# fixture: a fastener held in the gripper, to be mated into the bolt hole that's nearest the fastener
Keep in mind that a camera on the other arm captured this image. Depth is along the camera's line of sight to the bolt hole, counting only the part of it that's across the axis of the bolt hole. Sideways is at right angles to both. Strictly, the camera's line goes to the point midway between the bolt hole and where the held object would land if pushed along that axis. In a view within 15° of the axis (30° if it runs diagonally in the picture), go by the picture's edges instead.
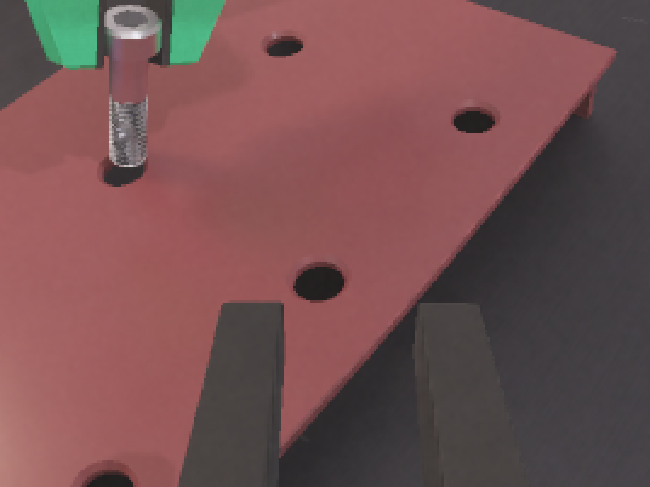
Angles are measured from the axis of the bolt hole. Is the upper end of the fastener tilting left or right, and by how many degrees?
Right, 14 degrees
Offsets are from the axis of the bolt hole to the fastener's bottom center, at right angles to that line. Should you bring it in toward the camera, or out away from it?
In toward the camera
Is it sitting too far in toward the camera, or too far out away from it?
Too far out away from it
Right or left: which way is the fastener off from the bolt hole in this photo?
It's off to the right.
